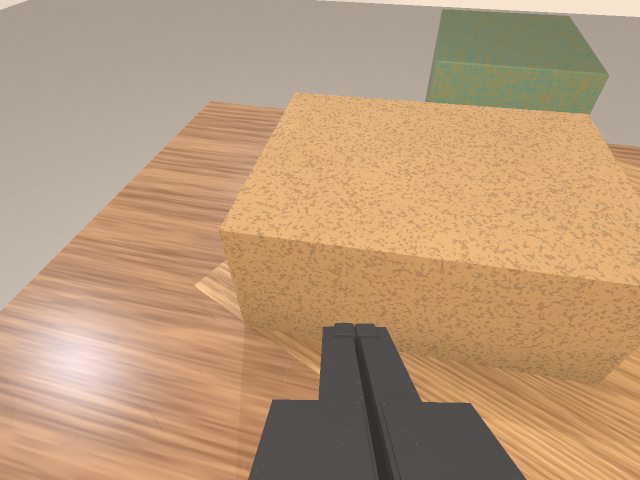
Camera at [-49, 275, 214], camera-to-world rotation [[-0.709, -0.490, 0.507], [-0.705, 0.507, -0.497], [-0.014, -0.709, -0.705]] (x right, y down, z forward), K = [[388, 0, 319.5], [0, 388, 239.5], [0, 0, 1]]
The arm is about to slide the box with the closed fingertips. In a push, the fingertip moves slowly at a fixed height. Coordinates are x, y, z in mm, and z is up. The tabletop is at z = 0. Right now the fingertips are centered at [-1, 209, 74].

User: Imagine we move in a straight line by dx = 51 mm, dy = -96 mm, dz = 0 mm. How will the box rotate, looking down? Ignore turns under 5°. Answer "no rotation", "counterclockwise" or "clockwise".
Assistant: clockwise
